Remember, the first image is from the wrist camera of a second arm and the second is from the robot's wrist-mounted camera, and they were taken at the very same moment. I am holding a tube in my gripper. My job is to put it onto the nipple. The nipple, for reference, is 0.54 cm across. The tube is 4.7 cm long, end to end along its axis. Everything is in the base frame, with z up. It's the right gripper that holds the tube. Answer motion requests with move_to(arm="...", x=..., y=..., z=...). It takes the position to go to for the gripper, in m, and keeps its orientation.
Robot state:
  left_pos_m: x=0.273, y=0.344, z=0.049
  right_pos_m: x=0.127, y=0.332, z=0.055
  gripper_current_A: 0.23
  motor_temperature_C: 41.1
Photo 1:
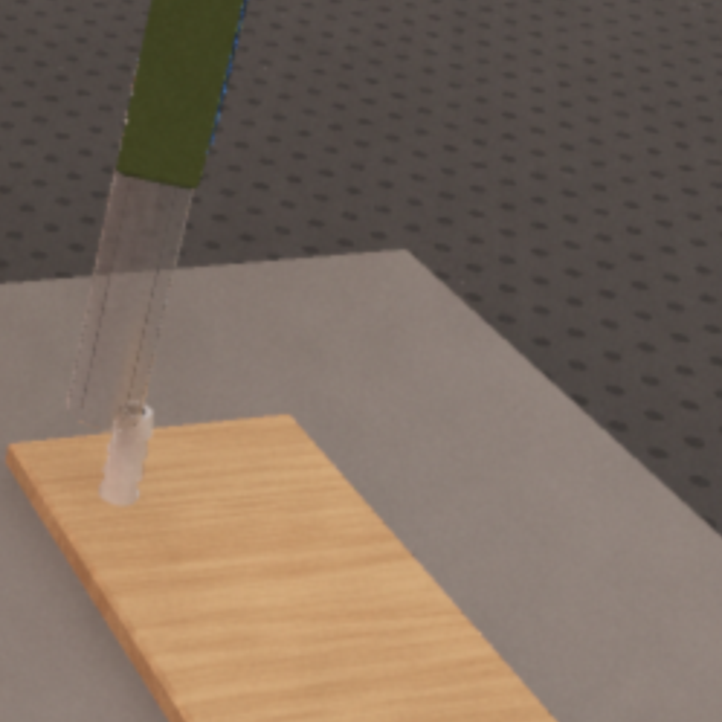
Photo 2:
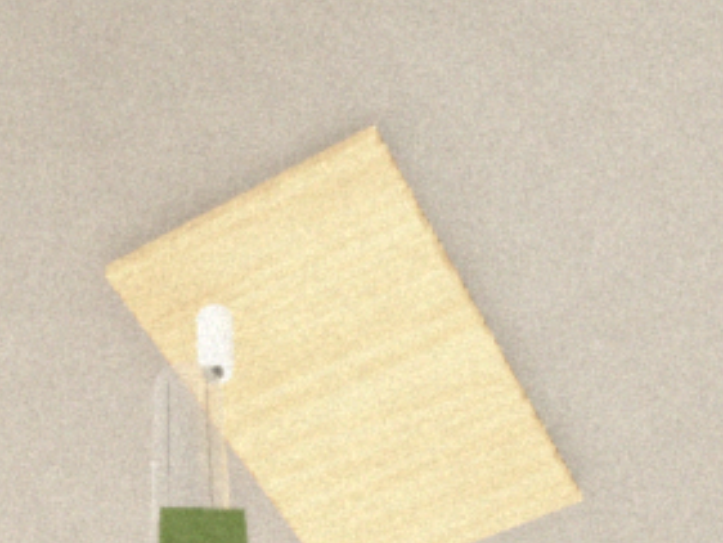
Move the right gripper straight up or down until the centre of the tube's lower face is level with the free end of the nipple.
move_to(arm="right", x=0.127, y=0.332, z=0.055)
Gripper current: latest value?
0.23 A
